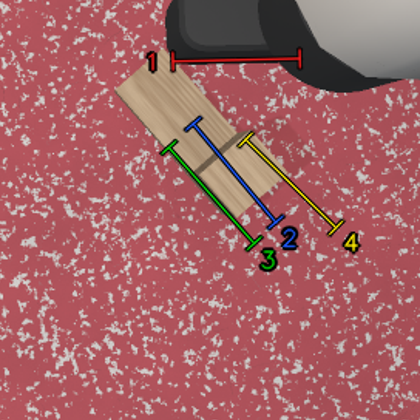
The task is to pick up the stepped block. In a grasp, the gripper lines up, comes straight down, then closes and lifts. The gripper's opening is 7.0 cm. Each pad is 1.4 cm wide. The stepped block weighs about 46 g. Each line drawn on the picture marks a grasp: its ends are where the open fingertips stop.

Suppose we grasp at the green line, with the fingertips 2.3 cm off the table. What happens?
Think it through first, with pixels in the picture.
Open fingertips: (168, 147) and (254, 243)
Way in: clear.
The fingers overlap it by 2.8 cm from their tips.
Width at the pads: 2.9 cm
Once gripped, the pads press on it head-on.
Weight: about 46 g
Center of mass: (217, 155), 2.1 cm horizontally from the middle of where it's gripped
The pads can hold that.
Answer: It's held firmly, and lifts cleanly.
